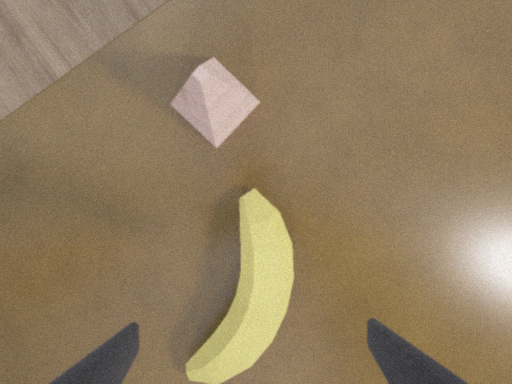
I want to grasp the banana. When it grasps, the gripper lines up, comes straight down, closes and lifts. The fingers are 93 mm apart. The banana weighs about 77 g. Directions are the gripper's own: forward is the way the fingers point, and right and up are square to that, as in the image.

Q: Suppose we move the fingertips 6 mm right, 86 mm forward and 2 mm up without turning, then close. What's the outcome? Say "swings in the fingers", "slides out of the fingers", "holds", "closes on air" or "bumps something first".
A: holds
